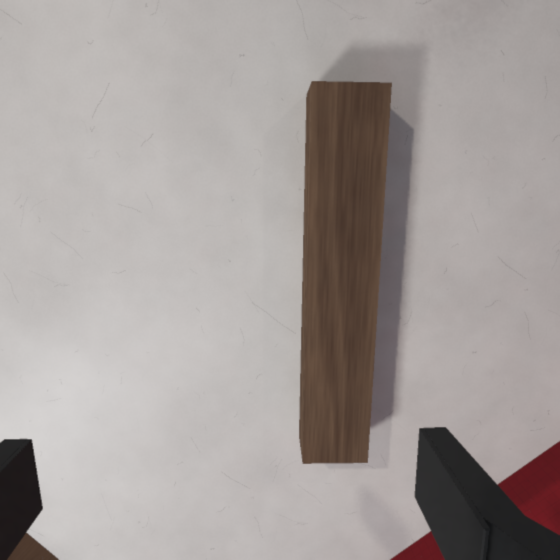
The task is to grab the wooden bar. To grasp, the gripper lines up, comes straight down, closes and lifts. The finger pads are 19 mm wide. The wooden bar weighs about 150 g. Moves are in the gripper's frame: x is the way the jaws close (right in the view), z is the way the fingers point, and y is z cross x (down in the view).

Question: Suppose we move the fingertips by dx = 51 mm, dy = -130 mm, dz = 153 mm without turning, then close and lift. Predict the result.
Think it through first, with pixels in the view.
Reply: Open fingertips: (258, 66) and (421, 66)
Their height above the table: 10 mm
Way in: clear.
Between the pads: nothing. They close 3 mm to the side of it.
Answer: The fingers miss it, and close on air.

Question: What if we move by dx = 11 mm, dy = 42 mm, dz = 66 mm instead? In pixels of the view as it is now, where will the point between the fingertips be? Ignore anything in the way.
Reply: (273, 450)

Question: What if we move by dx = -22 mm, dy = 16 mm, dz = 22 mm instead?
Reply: (165, 468)

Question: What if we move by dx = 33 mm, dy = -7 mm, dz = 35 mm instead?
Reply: (341, 372)

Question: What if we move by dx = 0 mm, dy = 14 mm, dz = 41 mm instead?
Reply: (242, 423)

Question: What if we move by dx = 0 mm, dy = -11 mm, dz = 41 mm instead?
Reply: (239, 356)

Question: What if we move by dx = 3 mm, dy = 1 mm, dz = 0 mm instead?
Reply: (241, 470)

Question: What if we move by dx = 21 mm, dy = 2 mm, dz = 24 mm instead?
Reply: (307, 419)
